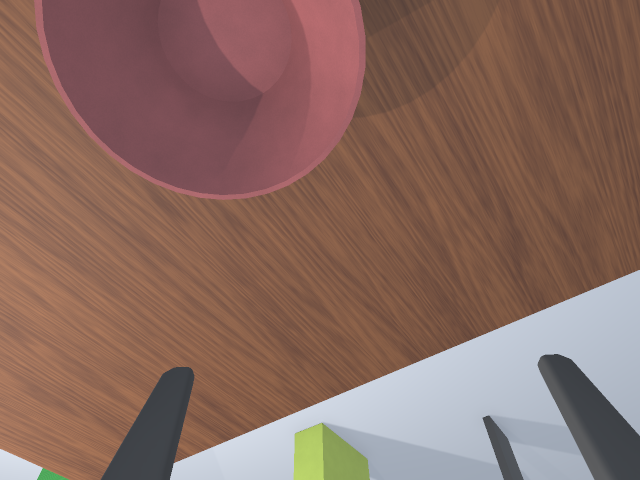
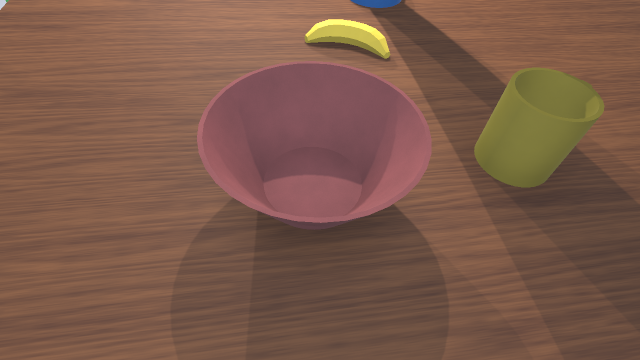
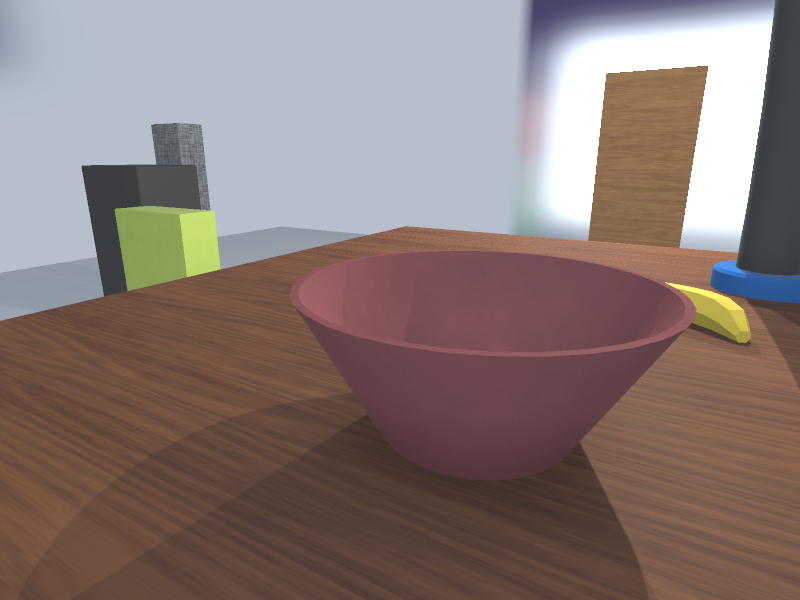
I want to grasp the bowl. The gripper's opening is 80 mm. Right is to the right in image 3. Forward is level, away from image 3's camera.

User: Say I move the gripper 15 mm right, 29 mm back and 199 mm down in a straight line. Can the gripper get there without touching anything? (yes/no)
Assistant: yes
